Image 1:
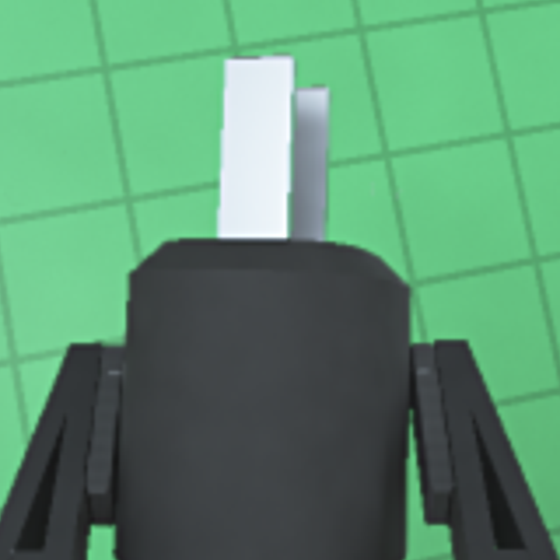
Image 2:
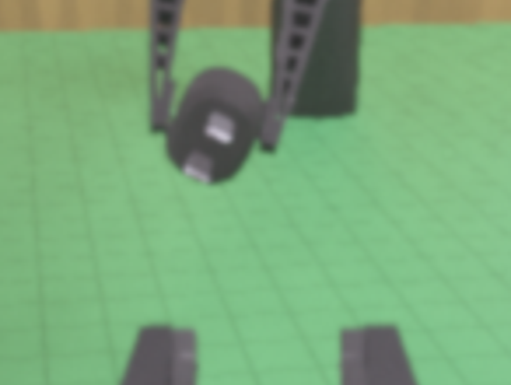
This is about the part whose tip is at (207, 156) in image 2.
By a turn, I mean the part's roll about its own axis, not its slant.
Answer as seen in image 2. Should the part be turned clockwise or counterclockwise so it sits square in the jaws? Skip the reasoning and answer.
Counterclockwise
